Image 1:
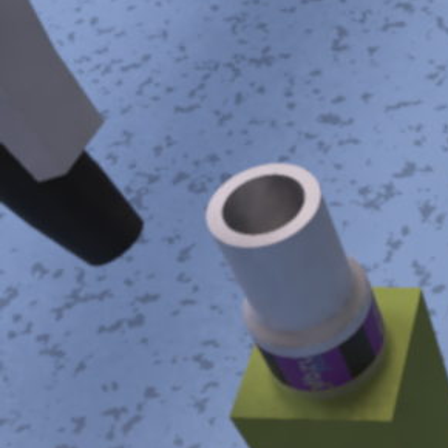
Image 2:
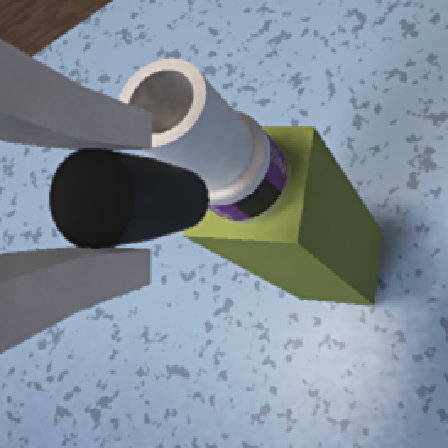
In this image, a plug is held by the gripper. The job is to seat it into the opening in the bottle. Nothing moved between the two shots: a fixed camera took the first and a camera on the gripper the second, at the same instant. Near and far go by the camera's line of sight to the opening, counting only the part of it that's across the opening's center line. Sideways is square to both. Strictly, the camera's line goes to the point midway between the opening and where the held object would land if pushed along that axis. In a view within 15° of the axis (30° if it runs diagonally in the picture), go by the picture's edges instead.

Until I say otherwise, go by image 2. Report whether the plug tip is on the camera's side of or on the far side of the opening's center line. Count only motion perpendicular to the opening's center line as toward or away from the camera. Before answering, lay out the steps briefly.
Image 2: leading end at [182, 199], opening at [160, 101]
Image 1: leading end at [114, 240], opening at [263, 203]
Let g be the gap along the axis, d the offset away from image 2's camera, and s the offset downward in image 2
s ≈ 14.1 mm
In image 2 it looks -16.8 mm out along the axis: 0.67 g + 0.74 d - 0.05 s = -16.8
In image 1 it looks -28.2 mm across the axis (right is positive): 0.91 d - 0.42 s = -28.2
Solving: g = 3.0 mm, d = -24.5 mm
=> Camera's side

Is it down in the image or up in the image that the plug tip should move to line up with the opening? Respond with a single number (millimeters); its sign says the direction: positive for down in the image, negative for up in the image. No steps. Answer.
-14.1

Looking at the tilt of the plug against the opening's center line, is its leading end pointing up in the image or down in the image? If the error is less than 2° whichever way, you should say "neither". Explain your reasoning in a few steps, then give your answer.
Leading end at [182, 199]
20 mm back along its center line: [121, 198]
If it were straight, that would be at [128, 164]
The difference has a component of 31.6 px down in the image
At about 5.62 px/mm, that's 31.6 / 5.62 = 5.6 mm
Its rear end leans asin(5.6 / 20) = 16° that way, so its leading end points up in the image
=> Up
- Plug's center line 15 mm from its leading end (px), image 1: [59, 189]
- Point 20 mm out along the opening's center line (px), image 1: [232, 134]
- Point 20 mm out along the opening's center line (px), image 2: [109, 55]
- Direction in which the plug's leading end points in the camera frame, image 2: [0.29, -0.01, 0.96]
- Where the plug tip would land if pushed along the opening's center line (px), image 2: [189, 204]
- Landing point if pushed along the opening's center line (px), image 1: [121, 251]
